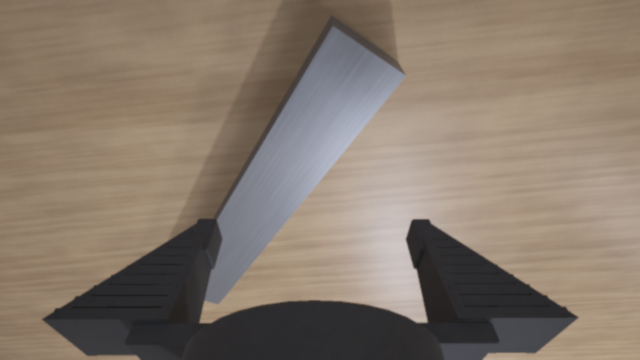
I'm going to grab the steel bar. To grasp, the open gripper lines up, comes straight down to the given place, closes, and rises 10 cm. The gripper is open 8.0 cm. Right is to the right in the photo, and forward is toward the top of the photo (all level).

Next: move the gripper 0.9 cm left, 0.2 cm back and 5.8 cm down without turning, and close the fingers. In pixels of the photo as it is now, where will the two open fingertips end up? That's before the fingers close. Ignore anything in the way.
(229, 152) and (369, 153)

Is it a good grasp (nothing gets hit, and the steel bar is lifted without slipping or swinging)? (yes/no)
no
